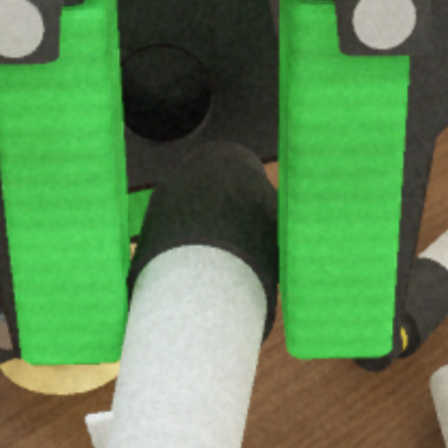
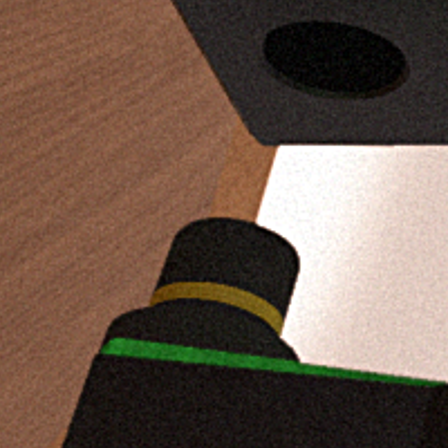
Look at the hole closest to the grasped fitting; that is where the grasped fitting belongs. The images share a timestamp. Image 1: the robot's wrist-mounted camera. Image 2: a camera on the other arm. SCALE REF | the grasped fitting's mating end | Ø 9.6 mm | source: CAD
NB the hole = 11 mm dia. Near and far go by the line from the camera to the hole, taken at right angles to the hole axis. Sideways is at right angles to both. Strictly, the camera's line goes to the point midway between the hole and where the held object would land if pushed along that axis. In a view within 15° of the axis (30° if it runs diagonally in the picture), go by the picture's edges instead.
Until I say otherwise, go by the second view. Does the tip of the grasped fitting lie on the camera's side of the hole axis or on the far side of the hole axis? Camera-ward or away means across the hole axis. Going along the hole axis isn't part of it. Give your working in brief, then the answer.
The second view: leading end at [239, 249], hole at [333, 62]
The first view: leading end at [222, 181], hole at [162, 96]
Let g be the gap along the axis, d the offset away from the second view's camera, and s the offset to the right in the second view
s ≈ -4.0 mm
In the second view it looks 15.3 mm out along the axis: 0.86 g + 0.51 d + 0.01 s = 15.3
In the first view it looks 6.9 mm across the axis (right is positive): 1.0 d + 0.04 s = 6.9
Solving: g = 13.7 mm, d = 7.1 mm
So: far side
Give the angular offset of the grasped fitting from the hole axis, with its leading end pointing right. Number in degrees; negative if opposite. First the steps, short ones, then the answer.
Leading end at [239, 249]
10 mm back along its center line: [199, 370]
If it were straight, that would be at [210, 377]
The difference has a component of 12.7 px left
At about 14.63 px/mm, that's 12.7 / 14.63 = 0.9 mm
Its tail end leans asin(0.9 / 10) = 5° that way, so its leading end points right
So: +5
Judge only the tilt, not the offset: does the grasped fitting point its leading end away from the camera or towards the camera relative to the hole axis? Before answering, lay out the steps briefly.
Leading end at [239, 249]
10 mm back along its center line: [199, 370]
If it were straight, that would be at [210, 377]
The difference has a component of 4.2 px towards the camera
At about 4.65 px/mm, that's 4.2 / 4.65 = 0.9 mm
Its tail end leans asin(0.9 / 10) = 5° that way, so its leading end points away from the camera
So: away
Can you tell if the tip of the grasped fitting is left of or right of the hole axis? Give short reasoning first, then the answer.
Leading end at [239, 249], hole at [333, 62]
Gap along the axis ≈ 13.6 mm
Pushed straight in, it lands at [274, 96]
Its miss has a component of 51.3 px left
Scale that way ≈ 12.92 px/mm
Offset = 51.3 / 12.92 = 4.0 mm
So: left
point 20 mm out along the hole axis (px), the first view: [157, 159]
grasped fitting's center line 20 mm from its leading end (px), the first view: [204, 275]
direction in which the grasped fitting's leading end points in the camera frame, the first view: [0.09, -0.54, 0.83]
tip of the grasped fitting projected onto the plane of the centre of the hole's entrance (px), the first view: [220, 137]
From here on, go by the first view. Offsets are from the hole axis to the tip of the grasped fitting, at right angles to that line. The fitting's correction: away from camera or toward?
Toward the camera.
